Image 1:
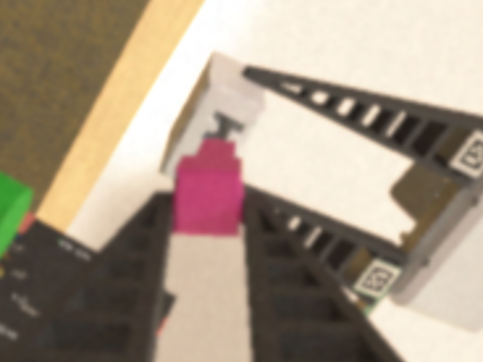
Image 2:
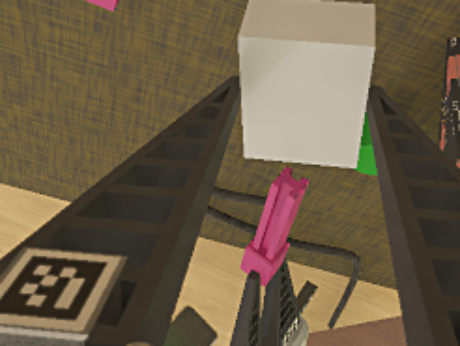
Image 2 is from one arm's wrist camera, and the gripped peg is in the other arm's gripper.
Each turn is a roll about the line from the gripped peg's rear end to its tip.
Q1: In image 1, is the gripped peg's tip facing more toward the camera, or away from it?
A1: Away
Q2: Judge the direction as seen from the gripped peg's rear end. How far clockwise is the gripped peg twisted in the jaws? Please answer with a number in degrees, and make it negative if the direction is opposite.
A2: 0
